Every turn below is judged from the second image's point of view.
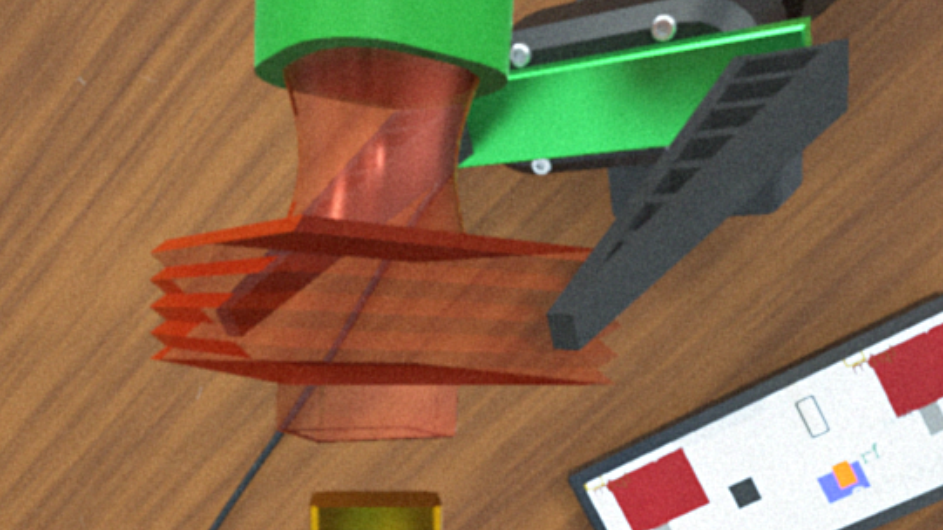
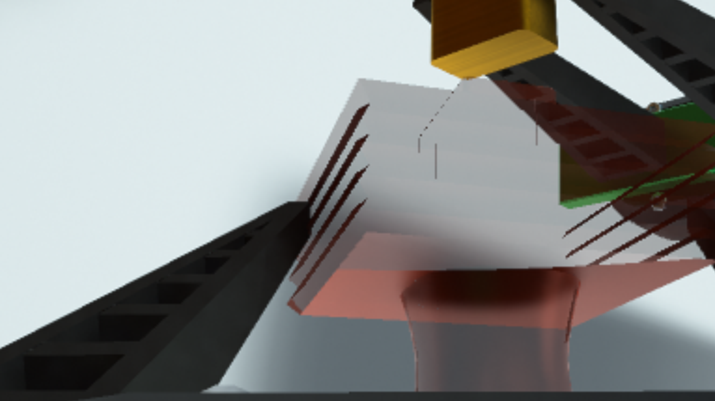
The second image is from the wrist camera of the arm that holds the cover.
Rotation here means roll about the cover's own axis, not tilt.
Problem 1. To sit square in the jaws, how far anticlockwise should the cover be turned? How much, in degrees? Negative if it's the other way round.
+21

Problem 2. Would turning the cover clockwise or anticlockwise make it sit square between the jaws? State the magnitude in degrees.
21° anticlockwise

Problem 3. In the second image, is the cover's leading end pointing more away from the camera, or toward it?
away
